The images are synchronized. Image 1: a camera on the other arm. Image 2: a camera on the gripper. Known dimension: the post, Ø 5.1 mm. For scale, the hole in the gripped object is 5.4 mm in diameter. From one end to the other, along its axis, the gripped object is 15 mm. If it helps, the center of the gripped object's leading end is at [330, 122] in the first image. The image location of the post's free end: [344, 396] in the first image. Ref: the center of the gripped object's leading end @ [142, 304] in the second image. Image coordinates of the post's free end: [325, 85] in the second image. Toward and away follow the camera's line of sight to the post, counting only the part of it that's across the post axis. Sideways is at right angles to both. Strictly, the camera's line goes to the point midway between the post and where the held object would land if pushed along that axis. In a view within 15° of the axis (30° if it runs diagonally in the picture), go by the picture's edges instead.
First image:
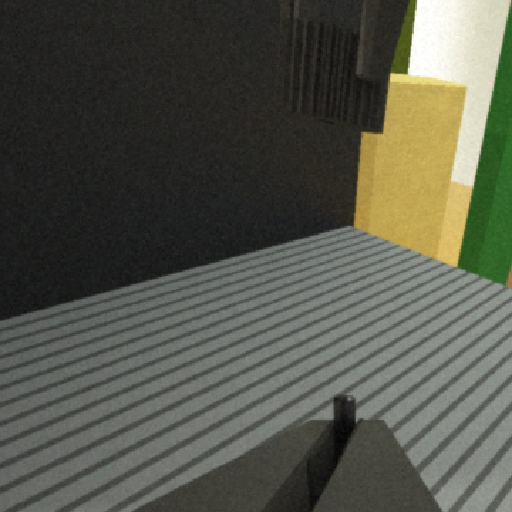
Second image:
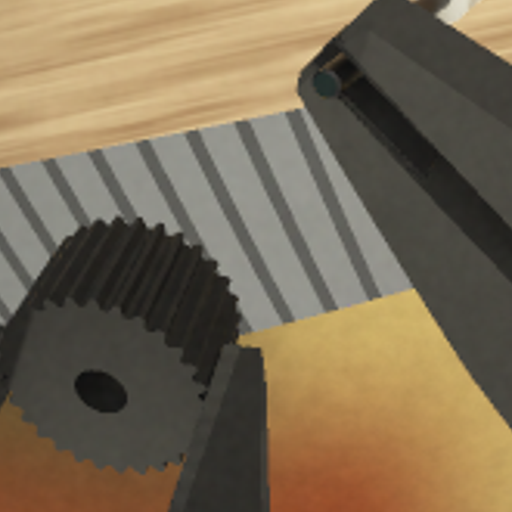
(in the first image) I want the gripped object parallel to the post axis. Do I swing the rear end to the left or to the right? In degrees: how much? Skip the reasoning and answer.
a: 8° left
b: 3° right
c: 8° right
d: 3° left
a
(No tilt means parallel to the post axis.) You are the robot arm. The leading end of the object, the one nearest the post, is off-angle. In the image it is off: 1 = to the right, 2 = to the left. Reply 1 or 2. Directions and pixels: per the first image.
2
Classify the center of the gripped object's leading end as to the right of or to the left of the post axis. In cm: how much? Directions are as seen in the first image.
Left, 0.16 cm
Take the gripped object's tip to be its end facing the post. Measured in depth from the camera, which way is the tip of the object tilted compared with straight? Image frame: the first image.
Away from the camera
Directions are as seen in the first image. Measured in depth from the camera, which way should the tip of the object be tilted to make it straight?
Toward the camera
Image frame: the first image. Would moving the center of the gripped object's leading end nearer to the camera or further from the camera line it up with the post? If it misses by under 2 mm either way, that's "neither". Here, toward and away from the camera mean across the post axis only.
Further
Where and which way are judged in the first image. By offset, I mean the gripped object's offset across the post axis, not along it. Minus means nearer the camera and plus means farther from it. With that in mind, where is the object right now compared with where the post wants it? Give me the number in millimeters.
-6.2 mm
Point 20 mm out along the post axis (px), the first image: [342, 309]
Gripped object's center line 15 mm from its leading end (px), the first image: [337, 40]
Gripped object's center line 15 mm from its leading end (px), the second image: [101, 390]
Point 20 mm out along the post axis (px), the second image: [266, 131]
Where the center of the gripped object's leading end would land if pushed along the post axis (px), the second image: [350, 117]
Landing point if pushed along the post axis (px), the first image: [337, 401]
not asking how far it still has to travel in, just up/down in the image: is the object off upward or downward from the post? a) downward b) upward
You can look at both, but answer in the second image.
a
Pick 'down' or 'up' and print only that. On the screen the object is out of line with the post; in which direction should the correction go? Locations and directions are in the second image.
up
